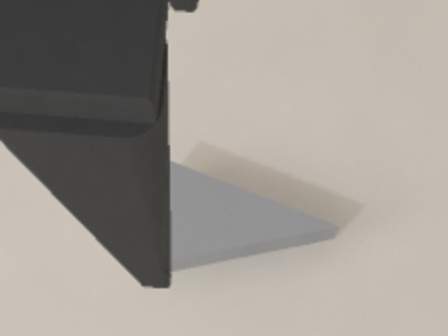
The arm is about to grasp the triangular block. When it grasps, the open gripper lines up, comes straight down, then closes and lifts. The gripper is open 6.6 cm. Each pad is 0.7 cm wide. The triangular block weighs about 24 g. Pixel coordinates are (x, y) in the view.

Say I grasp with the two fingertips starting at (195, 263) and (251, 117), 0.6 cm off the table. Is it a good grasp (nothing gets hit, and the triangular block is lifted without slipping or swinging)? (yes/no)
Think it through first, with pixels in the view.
Way in: a finger hits the triangular block at (194, 256).
Answer: no
